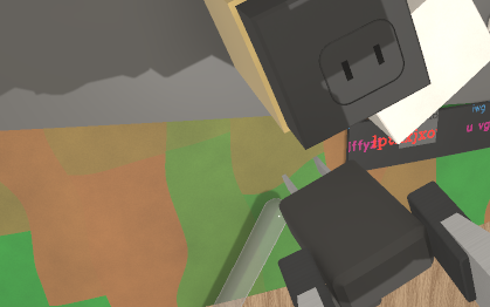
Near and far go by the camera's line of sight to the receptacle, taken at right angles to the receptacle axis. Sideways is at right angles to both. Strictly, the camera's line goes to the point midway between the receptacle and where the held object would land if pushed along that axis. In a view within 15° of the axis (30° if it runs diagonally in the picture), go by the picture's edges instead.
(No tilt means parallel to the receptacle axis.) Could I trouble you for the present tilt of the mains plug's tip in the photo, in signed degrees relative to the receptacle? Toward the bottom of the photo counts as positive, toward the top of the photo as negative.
+3°
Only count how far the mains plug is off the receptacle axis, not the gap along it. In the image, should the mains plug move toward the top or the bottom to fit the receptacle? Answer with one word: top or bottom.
top
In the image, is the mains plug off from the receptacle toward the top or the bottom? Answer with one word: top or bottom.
bottom
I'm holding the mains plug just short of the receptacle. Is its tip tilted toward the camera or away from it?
Toward the camera.
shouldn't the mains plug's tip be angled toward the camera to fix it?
no
